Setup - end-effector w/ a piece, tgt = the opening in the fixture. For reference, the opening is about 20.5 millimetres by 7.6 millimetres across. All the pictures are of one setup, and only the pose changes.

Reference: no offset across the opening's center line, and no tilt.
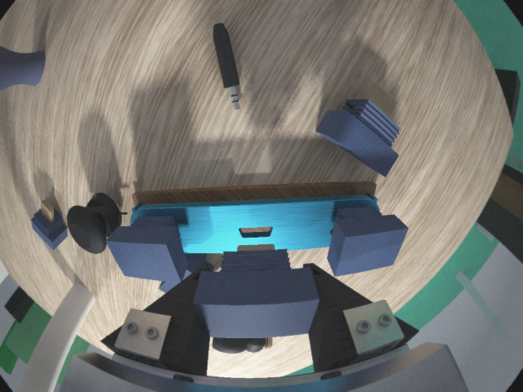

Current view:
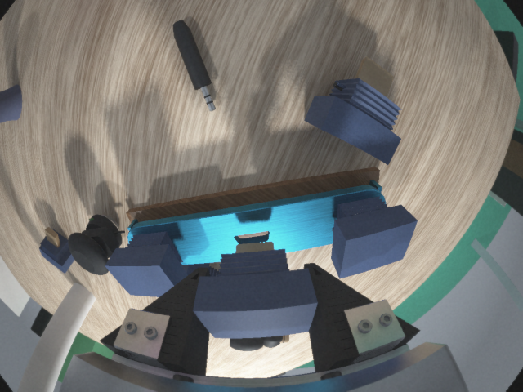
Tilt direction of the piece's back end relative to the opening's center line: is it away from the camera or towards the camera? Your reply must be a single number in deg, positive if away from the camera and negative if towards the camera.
0
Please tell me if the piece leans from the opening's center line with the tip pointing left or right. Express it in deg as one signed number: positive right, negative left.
0
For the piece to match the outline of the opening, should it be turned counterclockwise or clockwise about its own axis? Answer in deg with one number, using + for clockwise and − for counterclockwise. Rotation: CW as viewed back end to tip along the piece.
-4
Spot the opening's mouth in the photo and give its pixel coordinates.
(252,238)

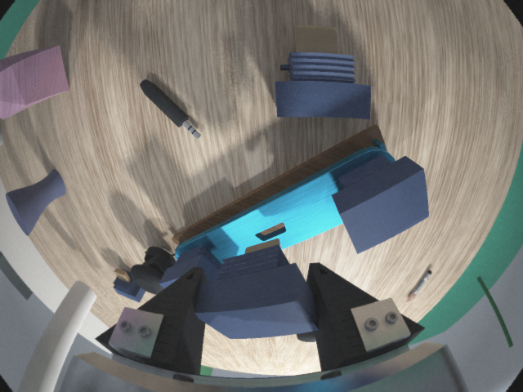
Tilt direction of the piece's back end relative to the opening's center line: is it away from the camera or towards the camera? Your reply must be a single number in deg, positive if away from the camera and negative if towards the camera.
-1
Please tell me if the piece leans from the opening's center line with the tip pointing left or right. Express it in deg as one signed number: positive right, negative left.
-1
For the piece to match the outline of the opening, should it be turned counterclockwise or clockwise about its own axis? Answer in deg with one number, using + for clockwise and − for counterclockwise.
-8
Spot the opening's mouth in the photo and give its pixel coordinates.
(271,232)

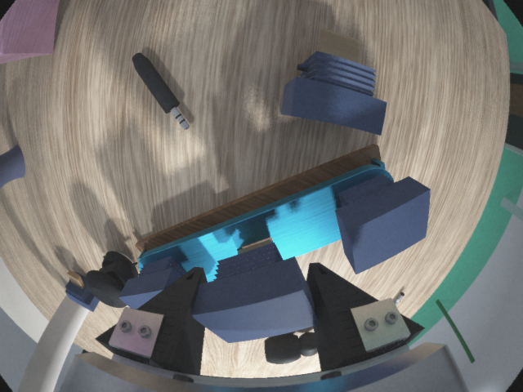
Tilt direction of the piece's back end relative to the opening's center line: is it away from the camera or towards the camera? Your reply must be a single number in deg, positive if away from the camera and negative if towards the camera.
0
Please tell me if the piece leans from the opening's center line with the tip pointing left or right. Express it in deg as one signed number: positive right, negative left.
0
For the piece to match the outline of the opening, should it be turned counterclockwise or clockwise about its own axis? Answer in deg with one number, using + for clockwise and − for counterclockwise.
0
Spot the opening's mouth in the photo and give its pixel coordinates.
(256,248)

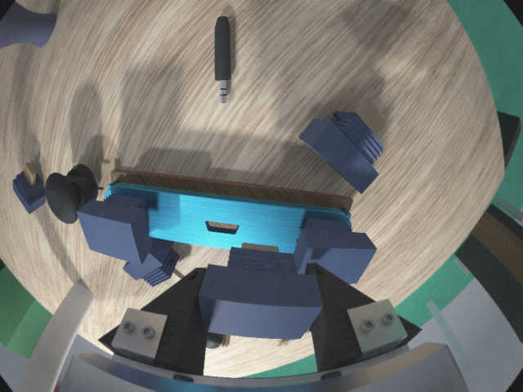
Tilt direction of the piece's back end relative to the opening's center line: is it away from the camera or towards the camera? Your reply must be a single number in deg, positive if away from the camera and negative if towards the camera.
0
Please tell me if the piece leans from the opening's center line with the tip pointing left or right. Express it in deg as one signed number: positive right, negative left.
3
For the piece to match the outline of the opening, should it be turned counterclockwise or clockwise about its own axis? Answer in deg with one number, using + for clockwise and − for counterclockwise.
0
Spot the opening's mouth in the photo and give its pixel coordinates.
(221,227)

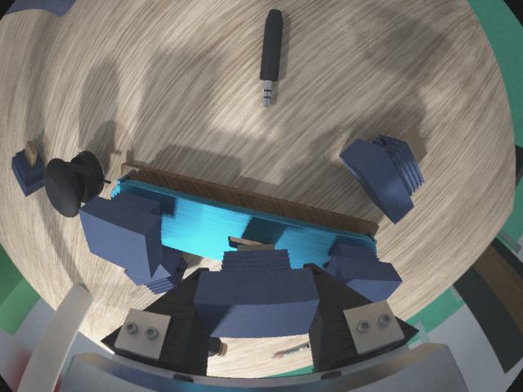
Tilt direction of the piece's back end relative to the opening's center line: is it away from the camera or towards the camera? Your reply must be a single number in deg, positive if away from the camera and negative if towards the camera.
0
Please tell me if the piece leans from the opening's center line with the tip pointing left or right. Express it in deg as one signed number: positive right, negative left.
-3
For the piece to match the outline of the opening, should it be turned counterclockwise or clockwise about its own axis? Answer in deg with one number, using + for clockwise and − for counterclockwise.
16
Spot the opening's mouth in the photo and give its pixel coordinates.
(245,245)
